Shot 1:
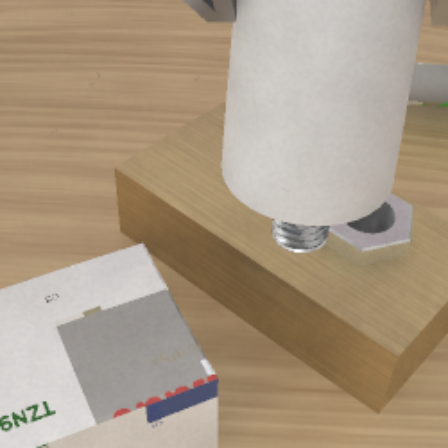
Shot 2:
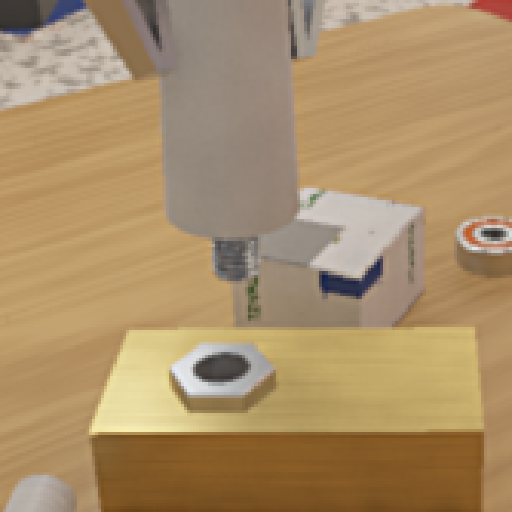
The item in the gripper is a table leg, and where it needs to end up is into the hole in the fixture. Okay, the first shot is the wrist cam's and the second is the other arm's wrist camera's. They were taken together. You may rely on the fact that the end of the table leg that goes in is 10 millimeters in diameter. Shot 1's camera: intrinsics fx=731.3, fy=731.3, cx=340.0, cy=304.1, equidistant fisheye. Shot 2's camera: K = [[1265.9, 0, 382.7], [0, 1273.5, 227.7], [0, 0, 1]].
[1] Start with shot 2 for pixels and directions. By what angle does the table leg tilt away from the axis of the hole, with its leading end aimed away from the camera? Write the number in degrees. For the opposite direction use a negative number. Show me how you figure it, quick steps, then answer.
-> If it were straight, the table leg would be seen about 62° from end-on
It's seen about 61° from end-on
Its top leans 62 - 61 = 1° nearer to the camera, so its leading end points further from the camera
Final answer: 1
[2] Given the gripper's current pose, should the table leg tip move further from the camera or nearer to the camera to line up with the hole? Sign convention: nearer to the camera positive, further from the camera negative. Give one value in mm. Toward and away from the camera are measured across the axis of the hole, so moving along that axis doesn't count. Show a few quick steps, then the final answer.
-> Shot 2: leading end at [236, 271], hole at [221, 367]
Shot 1: leading end at [299, 235], hole at [367, 213]
Let g be the gap along the axis, d the offset away from shot 2's camera, and s the offset to the right in shot 2
s ≈ 4.5 mm
In shot 2 it looks 19.5 mm out along the axis: 0.85 g + 0.53 d - 0.01 s = 19.5
In shot 1 it looks -6.3 mm out along the axis: 0.75 g - 0.63 d + 0.19 s = -6.3
Solving: g = 9.1 mm, d = 22.2 mm
Final answer: 22.2
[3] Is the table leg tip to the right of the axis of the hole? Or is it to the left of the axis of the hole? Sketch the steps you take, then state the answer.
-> Leading end at [236, 271], hole at [221, 367]
Gap along the axis ≈ 9.2 mm
Pushed straight in, it lands at [239, 310]
Its miss has a component of 22.0 px to the right
Scale that way ≈ 4.91 px/mm
Offset = 22.0 / 4.91 = 4.5 mm
Final answer: right
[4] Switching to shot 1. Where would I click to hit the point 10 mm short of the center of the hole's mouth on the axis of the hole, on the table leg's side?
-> [376, 175]
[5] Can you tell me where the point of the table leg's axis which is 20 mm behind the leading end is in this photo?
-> [311, 141]
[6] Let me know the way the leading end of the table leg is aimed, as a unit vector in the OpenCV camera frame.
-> [-0.13, 0.66, 0.74]
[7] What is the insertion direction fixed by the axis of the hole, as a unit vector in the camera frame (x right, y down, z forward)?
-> [-0.14, 0.64, 0.75]
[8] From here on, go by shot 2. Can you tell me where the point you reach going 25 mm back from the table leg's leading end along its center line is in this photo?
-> [230, 162]
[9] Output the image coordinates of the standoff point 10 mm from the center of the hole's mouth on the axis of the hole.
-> [217, 323]
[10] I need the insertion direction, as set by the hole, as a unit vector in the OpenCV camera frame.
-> [0.02, 0.90, 0.44]
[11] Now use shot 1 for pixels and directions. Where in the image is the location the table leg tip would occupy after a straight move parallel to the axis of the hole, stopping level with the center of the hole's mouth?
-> [294, 270]
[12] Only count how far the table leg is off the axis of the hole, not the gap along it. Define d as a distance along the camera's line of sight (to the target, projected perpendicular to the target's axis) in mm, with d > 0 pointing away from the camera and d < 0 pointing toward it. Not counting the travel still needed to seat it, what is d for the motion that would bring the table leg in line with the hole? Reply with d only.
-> 19.4
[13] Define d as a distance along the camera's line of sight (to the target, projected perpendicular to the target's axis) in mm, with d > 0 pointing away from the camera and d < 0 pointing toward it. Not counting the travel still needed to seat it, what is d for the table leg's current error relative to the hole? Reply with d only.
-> -19.4
